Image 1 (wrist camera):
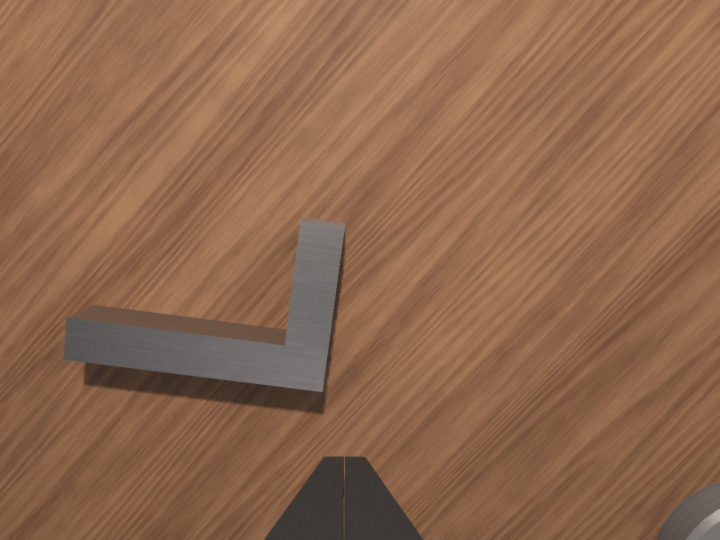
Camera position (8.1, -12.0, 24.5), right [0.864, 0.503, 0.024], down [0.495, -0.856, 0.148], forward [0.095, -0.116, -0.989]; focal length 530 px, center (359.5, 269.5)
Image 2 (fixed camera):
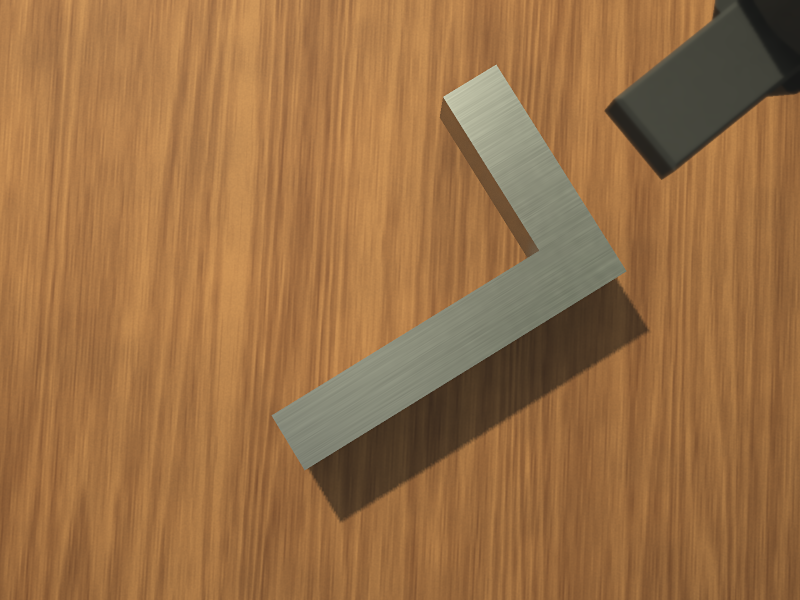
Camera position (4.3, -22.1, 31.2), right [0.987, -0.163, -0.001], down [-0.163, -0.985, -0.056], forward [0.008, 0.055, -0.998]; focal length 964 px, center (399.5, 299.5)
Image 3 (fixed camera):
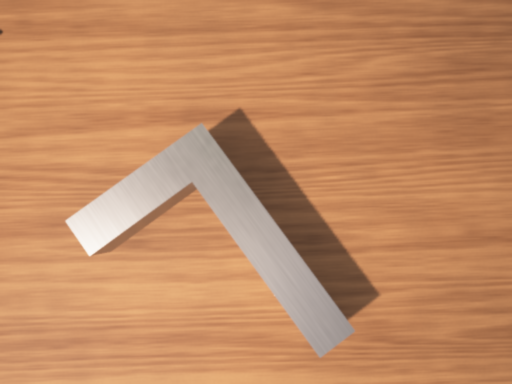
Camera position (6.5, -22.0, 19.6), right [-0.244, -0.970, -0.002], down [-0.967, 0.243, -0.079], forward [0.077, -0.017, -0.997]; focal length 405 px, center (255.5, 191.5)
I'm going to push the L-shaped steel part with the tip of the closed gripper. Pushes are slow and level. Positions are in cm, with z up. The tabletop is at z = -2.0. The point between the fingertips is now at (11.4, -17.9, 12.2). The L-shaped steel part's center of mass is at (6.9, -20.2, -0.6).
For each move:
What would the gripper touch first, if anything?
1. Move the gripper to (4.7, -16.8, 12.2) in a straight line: Nothing
